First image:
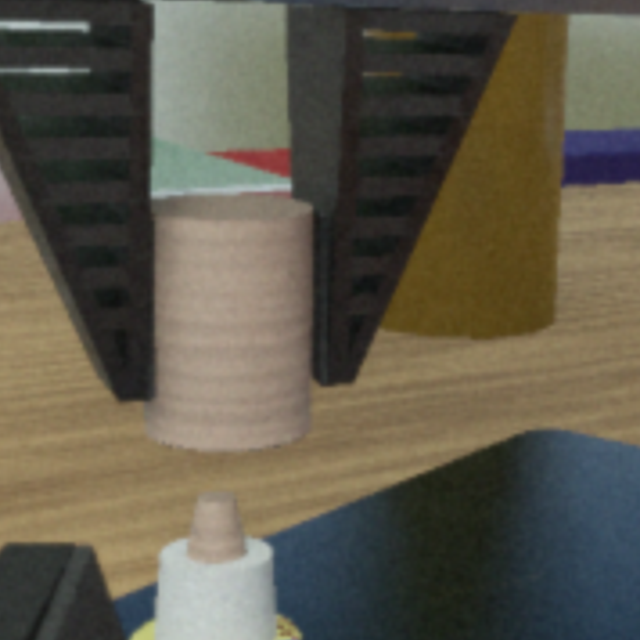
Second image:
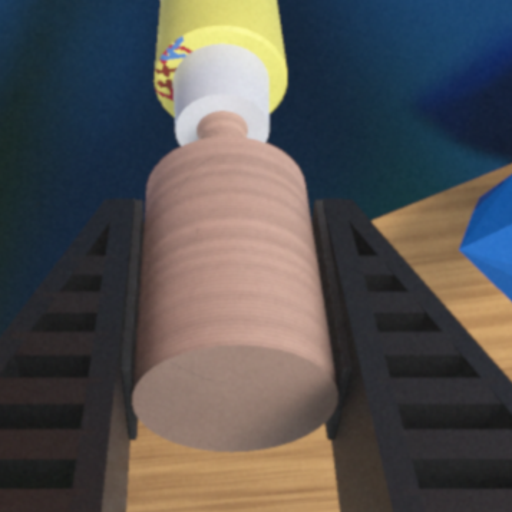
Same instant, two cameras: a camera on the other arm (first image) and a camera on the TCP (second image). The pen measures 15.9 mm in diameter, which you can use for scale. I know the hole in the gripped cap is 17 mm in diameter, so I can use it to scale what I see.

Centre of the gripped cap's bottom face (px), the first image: [229, 428]
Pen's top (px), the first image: [216, 496]
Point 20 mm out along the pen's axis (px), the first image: [217, 350]
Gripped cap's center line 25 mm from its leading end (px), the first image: [228, 237]
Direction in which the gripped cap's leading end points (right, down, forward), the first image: [-0.07, 0.97, 0.23]
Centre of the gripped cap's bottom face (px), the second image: [225, 193]
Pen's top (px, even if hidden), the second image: [223, 166]
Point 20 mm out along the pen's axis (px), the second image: [227, 277]
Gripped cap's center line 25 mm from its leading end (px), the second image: [233, 368]
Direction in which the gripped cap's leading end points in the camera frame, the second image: [0.00, -0.64, 0.77]
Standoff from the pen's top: 11 mm
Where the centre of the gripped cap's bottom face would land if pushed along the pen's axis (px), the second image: [223, 137]
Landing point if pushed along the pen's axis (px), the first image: [228, 509]
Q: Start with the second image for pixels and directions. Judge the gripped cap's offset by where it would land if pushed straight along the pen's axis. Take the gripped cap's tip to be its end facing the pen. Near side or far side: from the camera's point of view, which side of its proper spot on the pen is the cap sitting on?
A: Near side
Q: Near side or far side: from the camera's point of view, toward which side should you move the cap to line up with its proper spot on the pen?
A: Far side
